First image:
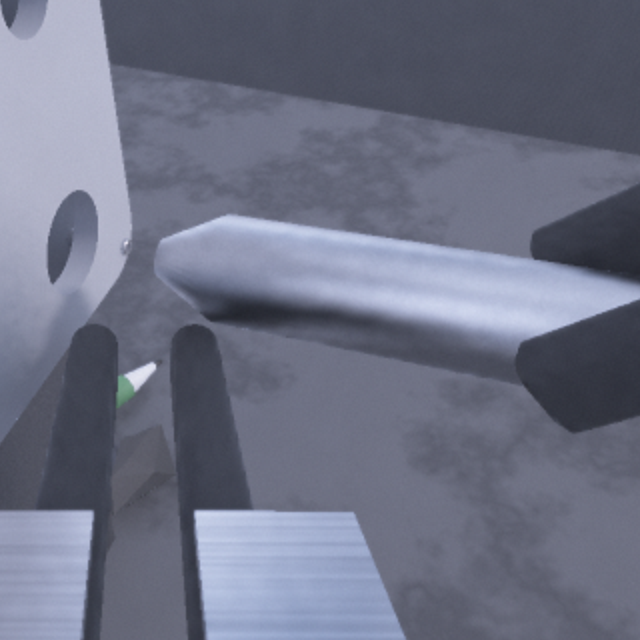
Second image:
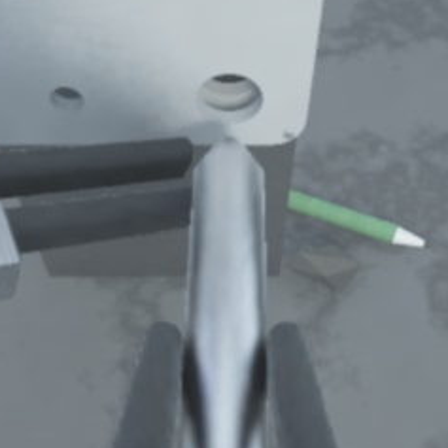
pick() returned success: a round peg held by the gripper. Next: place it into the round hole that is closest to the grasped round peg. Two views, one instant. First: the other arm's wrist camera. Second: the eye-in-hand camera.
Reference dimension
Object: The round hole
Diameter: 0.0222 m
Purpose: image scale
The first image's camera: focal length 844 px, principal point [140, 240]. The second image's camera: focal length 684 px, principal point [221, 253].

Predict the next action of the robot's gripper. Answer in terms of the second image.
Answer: It's lined up and straight, so push it straight in.
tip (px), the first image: [162, 257]
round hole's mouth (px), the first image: [73, 242]
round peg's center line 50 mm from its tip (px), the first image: [422, 303]
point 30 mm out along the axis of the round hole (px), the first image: [208, 265]
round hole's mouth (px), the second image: [229, 100]
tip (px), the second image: [229, 145]
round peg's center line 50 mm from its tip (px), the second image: [226, 283]
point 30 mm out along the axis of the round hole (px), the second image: [229, 170]
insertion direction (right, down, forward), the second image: [0.00, -0.83, 0.56]
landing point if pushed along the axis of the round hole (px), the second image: [229, 100]
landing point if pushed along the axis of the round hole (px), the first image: [73, 242]
